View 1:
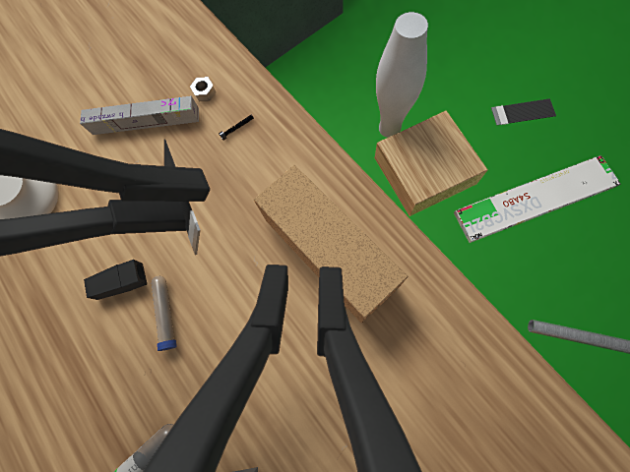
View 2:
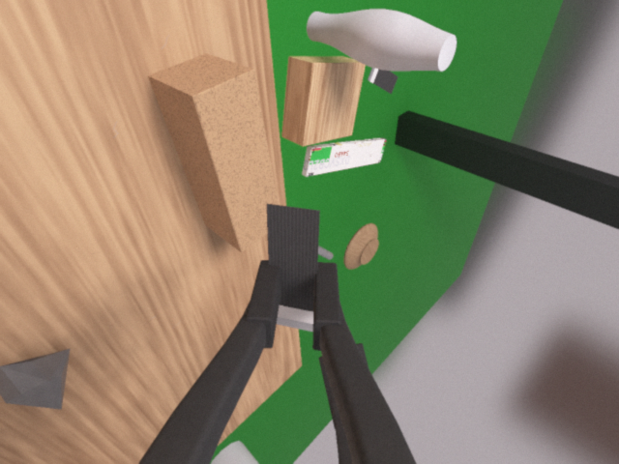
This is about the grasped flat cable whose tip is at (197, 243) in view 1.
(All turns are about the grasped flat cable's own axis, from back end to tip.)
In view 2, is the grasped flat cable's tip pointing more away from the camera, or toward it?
away

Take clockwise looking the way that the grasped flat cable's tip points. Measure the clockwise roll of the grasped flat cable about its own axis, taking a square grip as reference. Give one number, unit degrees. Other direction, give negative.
14

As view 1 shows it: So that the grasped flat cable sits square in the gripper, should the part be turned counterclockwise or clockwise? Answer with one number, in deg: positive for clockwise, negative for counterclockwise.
14

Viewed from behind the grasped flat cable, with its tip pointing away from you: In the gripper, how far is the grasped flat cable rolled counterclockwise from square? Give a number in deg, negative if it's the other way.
-14
